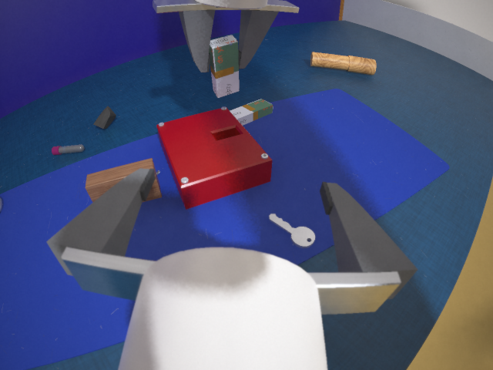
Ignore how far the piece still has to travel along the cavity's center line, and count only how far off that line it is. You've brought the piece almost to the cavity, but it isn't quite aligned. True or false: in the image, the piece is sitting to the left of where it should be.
False

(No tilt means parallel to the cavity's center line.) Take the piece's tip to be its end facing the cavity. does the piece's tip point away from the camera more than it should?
yes

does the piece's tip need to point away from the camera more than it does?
no

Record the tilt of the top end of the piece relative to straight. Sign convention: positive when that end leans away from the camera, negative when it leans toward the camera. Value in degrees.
-20°

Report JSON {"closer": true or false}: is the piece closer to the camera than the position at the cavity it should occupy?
{"closer": false}

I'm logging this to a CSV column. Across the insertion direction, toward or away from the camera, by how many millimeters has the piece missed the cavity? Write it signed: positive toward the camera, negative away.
-18.6

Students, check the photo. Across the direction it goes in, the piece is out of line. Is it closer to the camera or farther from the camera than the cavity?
Farther
